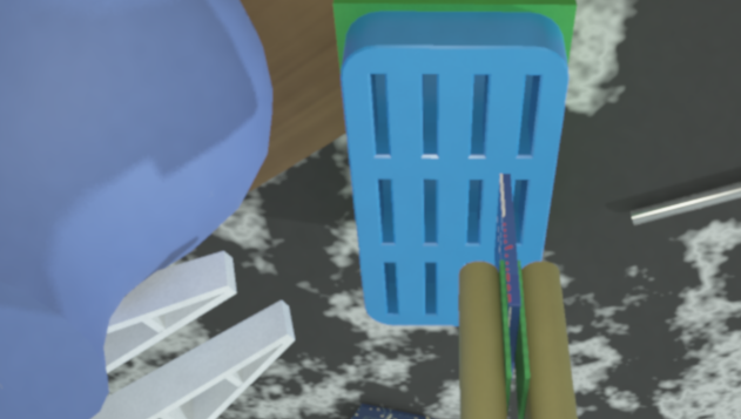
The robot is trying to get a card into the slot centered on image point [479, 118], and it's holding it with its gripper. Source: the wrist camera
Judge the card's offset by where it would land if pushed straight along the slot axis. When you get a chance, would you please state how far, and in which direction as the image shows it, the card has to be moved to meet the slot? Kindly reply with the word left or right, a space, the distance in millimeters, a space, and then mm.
left 3.8 mm

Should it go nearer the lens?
No
